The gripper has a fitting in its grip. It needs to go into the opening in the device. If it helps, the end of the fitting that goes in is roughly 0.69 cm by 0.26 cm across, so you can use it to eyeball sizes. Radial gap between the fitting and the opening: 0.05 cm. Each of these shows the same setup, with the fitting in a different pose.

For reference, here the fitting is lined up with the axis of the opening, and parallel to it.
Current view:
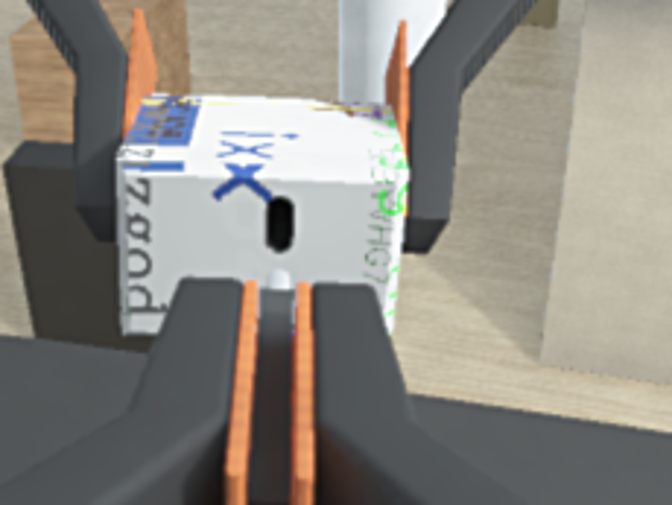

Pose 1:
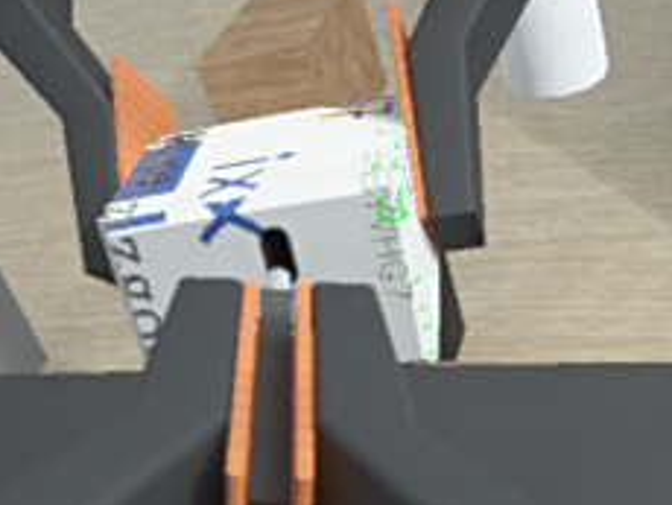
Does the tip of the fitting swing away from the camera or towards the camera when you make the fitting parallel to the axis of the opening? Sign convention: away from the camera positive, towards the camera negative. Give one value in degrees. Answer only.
-3.1
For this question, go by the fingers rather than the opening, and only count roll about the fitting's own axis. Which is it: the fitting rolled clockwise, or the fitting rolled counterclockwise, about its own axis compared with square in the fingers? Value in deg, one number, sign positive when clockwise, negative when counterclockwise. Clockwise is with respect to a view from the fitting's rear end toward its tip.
0.0
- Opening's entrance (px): [278, 256]
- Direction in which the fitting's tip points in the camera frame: [0.02, -0.55, 0.83]

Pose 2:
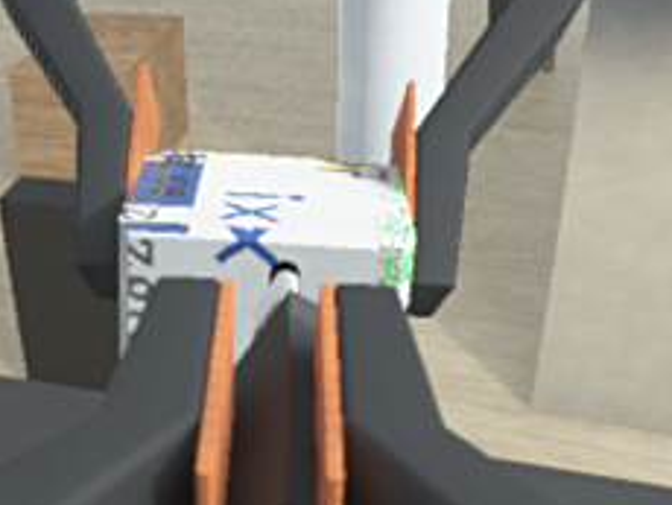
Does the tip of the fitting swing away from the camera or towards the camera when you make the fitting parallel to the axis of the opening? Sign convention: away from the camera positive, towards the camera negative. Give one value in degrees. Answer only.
+2.1
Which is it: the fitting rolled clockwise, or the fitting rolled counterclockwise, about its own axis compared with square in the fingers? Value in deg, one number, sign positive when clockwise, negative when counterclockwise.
+30.4
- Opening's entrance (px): [283, 289]
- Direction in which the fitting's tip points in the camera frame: [0.02, -0.55, 0.83]

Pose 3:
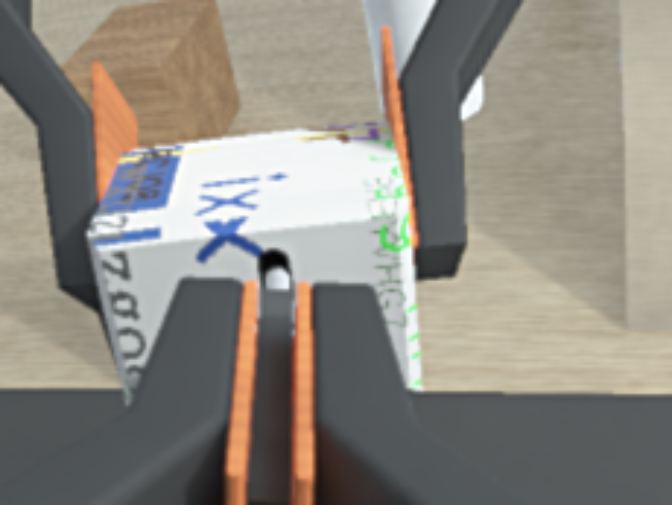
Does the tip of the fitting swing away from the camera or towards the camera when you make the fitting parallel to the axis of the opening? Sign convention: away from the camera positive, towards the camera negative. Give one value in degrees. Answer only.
0.0
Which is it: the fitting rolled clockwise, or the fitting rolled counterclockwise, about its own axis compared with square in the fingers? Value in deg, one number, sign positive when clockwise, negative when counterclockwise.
0.0
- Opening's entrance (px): [275, 279]
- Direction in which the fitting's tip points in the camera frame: [0.02, -0.55, 0.83]
